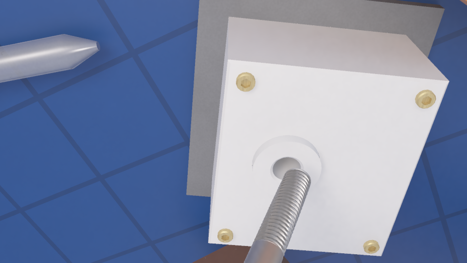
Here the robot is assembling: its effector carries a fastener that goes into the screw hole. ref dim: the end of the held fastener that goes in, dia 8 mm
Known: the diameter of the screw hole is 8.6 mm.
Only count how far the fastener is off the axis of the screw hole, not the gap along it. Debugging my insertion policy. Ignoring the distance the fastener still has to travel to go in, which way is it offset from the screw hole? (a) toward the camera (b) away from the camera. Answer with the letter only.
a
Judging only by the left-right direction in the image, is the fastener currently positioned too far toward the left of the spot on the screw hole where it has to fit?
No
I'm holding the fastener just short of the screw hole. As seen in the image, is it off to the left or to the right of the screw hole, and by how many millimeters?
To the right, 2.6 mm
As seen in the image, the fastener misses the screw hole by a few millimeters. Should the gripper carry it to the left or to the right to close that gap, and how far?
To the left, 2.6 mm
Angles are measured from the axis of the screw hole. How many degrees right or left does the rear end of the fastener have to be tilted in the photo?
21° right.
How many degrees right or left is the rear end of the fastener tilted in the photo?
21° left.
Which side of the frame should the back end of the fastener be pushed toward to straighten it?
Right
